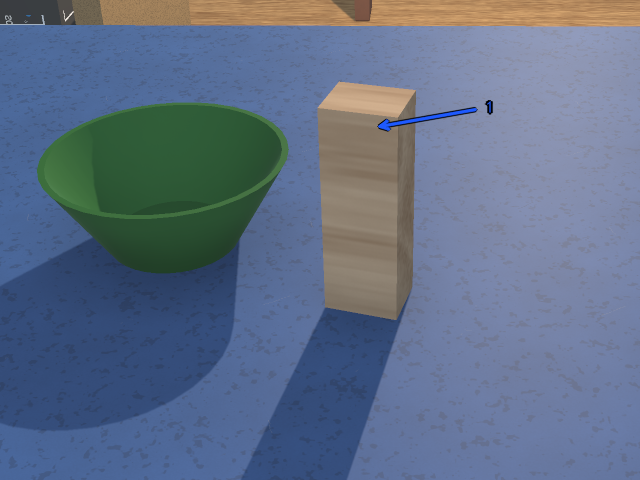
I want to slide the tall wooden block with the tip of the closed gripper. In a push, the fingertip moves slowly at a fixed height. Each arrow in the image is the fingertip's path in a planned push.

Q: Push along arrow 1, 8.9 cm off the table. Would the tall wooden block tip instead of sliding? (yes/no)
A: yes
